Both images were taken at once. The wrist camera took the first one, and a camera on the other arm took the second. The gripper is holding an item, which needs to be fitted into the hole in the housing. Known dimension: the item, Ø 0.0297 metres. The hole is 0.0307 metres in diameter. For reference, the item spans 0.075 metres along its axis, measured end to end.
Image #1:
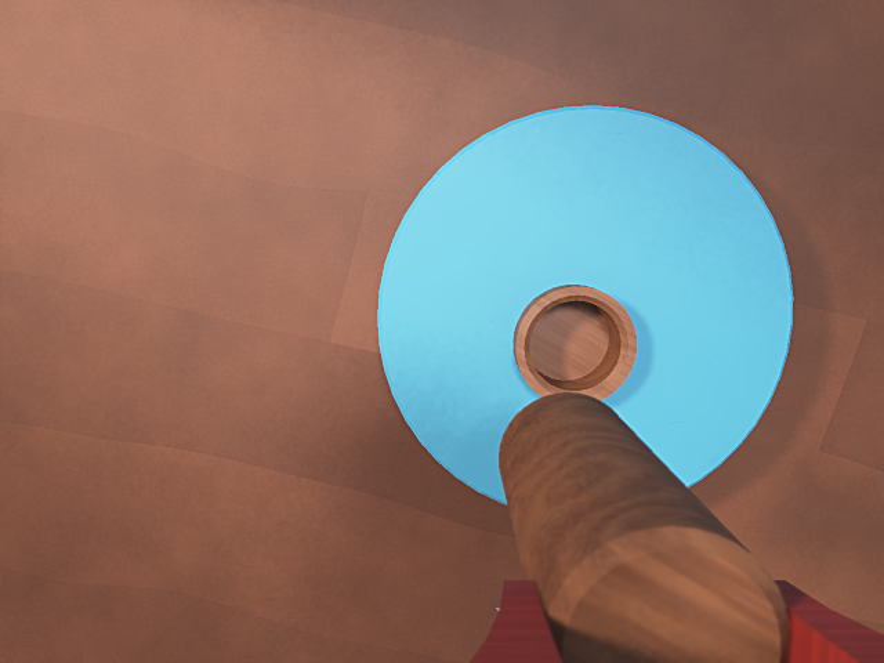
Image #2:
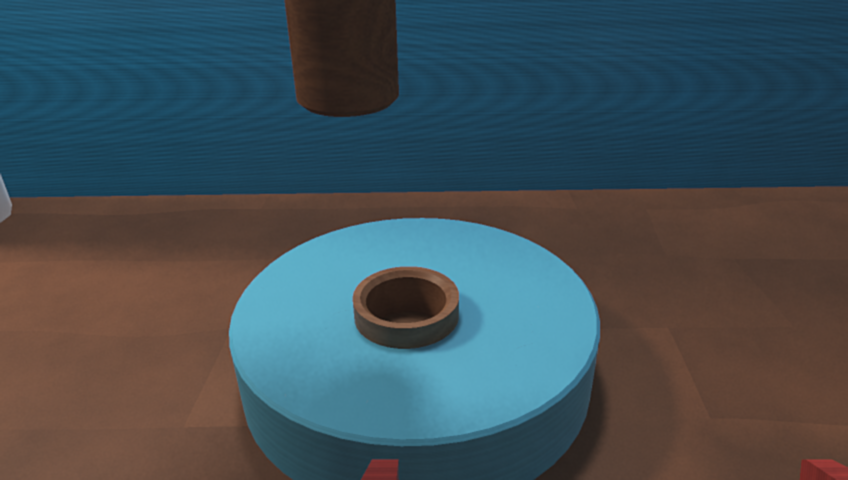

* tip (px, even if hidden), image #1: x=564, y=455
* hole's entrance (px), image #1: x=576, y=347
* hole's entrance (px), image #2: x=405, y=294
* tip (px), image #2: x=348, y=102
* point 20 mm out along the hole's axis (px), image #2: x=404, y=249
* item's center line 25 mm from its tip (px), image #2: x=341, y=13
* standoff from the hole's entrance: 80.0 mm
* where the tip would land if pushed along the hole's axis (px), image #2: x=365, y=320
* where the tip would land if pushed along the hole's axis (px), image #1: x=524, y=381
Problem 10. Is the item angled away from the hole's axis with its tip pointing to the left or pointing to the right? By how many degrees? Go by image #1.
0 degrees
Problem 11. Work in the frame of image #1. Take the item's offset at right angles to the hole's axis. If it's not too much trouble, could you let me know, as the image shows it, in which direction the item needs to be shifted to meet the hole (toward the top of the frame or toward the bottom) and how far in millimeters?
Toward the top of the frame, 11.7 mm
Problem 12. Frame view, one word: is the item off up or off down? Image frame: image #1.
down
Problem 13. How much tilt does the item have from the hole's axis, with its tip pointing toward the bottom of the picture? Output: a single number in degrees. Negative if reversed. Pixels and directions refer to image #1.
0
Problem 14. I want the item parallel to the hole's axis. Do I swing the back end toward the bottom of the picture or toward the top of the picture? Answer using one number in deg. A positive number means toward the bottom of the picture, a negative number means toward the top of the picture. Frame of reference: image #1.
0
